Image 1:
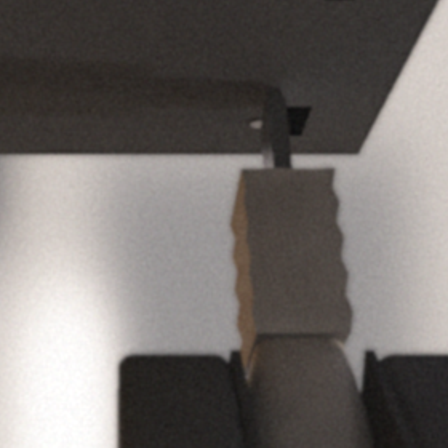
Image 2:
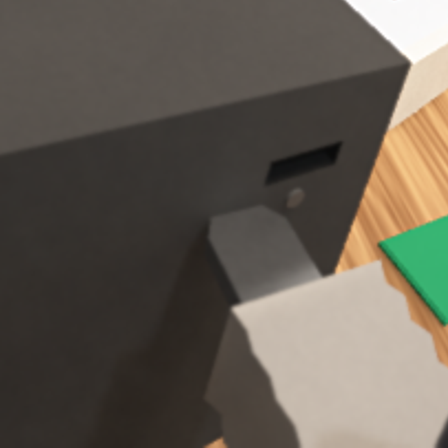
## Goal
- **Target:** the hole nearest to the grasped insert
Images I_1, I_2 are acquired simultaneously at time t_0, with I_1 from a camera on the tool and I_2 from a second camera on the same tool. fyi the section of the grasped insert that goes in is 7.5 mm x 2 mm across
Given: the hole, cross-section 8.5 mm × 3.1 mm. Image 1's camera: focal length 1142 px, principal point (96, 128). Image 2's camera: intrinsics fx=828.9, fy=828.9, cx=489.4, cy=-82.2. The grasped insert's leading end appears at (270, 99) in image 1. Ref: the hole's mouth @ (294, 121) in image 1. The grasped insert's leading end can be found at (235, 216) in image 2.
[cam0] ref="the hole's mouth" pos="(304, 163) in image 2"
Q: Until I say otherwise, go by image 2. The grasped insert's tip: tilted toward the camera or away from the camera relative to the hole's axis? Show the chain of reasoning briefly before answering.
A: If it were straight, the grasped insert would be seen about 57° from end-on
It's seen about 53° from end-on
Its tail end leans 57 - 53 = 4° toward the camera, so its tip points away from the camera
Answer: Away
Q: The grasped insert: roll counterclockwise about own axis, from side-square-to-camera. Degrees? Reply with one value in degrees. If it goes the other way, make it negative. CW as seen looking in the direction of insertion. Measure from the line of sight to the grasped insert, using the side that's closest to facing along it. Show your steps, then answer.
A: Across its tip, its midline runs from (209, 223) to (260, 210)
Square to the camera, that would run from (210, 232) to (260, 201)
So it's rolled about 31° clockwise
Answer: -31
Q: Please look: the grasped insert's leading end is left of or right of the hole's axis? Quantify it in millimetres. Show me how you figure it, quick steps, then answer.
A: Tip at (235, 216), hole at (304, 163)
Gap along the axis ≈ 0.4 mm
Pushed straight in, it lands at (233, 213)
Its miss has a component of 87.4 px left
Scale that way ≈ 11.28 px/mm
Offset = 87.4 / 11.28 = 7.7 mm
Answer: Left, 7.7 mm
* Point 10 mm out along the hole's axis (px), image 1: (300, 198)
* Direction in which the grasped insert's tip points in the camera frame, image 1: [0.00, -0.86, 0.52]
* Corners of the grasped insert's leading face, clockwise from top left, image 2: (211, 217), (262, 205), (258, 216), (207, 228)
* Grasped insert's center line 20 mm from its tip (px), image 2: (336, 399)
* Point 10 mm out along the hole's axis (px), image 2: (363, 233)
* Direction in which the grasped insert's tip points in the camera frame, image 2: [-0.59, -0.47, 0.65]
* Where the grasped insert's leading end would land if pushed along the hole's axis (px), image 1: (270, 96)
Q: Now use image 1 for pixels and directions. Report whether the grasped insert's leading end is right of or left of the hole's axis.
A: Left
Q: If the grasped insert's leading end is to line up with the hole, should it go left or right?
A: Right
